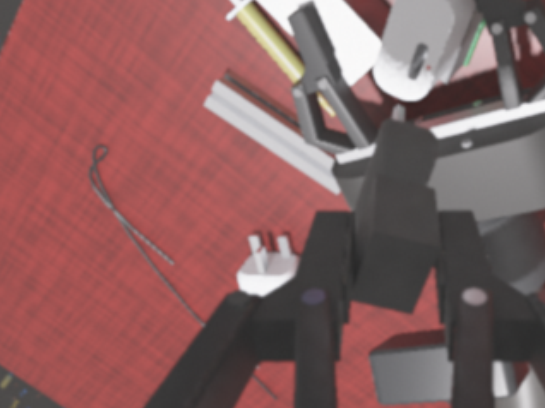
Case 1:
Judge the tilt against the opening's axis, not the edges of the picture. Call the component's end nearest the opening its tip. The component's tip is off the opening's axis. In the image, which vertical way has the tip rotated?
Up
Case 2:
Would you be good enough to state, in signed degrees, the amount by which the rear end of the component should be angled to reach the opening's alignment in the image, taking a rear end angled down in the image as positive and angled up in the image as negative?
-4°
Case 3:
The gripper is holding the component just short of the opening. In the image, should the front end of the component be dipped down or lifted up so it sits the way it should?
down
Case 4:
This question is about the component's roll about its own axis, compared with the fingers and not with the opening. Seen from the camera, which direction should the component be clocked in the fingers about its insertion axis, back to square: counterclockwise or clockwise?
counterclockwise
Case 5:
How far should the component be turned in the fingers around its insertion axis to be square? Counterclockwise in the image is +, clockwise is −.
17°
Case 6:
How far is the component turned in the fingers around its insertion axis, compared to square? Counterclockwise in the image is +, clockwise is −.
-17°
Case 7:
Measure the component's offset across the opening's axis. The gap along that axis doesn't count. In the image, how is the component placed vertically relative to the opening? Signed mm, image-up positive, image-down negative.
-3.5 mm
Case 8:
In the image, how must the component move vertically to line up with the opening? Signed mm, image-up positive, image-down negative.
+3.5 mm
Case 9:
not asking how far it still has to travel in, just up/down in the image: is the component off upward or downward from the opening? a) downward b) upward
a
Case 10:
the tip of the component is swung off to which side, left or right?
left
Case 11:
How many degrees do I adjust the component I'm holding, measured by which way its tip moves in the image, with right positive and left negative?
20°
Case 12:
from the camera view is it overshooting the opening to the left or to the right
to the right
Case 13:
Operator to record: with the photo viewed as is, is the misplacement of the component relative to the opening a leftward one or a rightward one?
Rightward
